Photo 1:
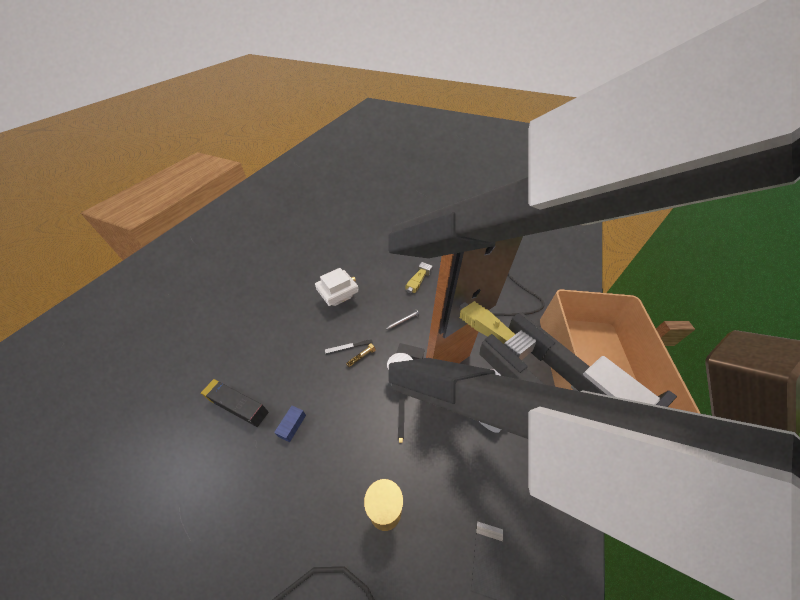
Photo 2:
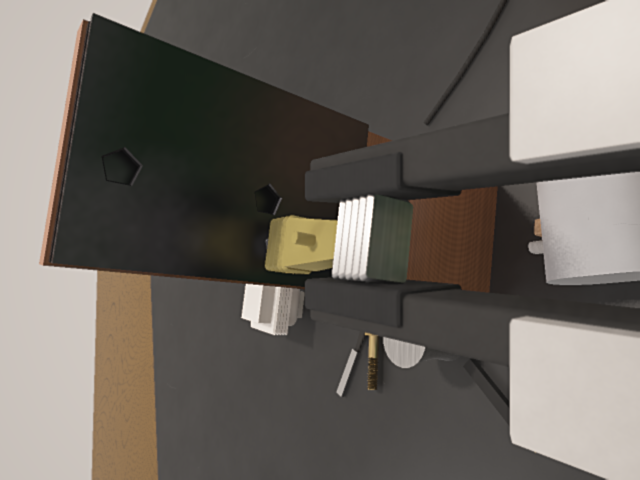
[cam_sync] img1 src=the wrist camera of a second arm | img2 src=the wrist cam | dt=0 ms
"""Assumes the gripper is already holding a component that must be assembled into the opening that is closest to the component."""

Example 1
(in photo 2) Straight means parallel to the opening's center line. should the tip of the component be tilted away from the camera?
no
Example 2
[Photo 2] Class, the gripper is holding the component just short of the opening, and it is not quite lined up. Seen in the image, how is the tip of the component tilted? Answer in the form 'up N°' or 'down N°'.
down 3°
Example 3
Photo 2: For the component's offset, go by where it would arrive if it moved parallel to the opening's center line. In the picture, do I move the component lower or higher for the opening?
Move it higher in the picture.
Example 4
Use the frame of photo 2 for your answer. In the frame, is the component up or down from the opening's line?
It's down from the line in the frame.
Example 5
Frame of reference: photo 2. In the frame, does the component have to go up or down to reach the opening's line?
It has to go up in the frame.
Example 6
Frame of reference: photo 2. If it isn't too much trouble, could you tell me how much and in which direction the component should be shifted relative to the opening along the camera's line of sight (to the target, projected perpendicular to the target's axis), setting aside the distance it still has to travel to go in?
1.5 mm toward the camera
